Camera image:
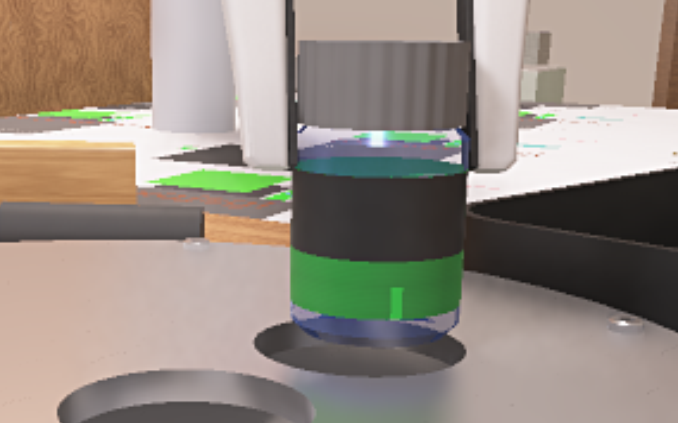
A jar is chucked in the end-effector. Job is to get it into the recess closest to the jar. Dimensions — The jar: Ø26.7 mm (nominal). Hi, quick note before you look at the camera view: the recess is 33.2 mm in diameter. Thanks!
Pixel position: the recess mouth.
[359, 344]
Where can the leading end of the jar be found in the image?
[373, 328]
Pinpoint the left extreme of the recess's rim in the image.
[254, 339]
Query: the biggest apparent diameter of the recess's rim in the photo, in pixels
213
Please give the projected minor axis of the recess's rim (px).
59
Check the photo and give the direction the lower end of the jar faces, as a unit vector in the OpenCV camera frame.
[-0.01, 0.96, 0.28]
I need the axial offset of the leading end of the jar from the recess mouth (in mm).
1.9
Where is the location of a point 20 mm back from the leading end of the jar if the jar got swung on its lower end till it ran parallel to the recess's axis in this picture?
[380, 202]
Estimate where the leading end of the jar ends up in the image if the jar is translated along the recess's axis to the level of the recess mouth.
[372, 339]
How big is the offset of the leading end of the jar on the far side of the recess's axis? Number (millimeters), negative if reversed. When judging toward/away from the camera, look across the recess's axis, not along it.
3.4
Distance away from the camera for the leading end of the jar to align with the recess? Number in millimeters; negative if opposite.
-3.4
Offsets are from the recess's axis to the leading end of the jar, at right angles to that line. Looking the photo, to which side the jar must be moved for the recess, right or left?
Left
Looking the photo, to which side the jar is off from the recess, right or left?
Right
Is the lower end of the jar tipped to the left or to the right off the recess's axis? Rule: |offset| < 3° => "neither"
neither
